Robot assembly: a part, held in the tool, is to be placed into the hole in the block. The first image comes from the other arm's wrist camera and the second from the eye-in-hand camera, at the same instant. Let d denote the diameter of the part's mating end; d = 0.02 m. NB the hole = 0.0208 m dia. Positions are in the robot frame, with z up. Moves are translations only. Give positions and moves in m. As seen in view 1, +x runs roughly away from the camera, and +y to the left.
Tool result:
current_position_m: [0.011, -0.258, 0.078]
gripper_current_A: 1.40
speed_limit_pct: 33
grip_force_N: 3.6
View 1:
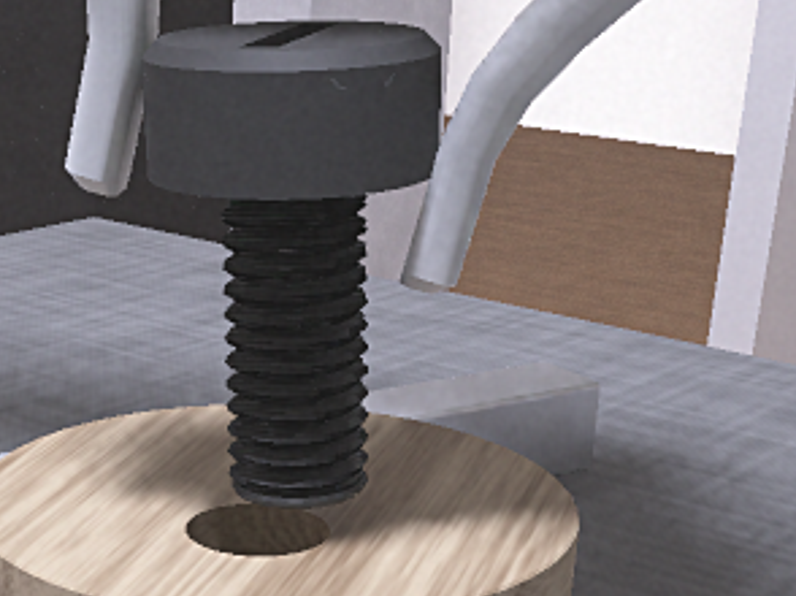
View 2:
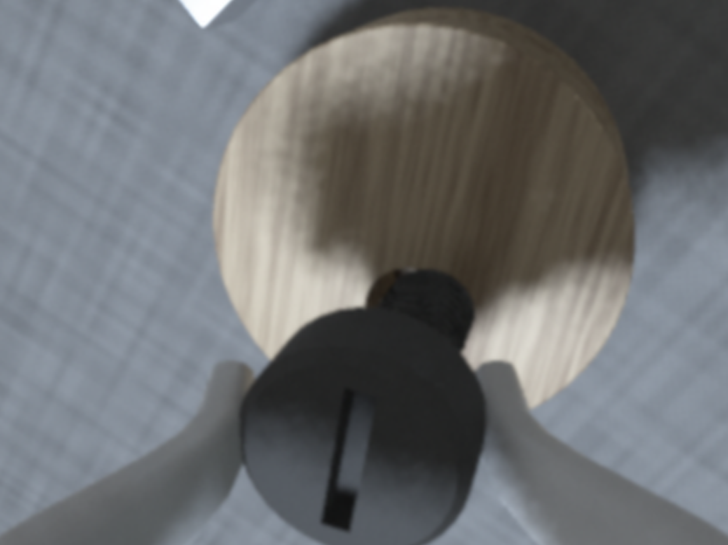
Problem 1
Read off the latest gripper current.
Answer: 1.40 A
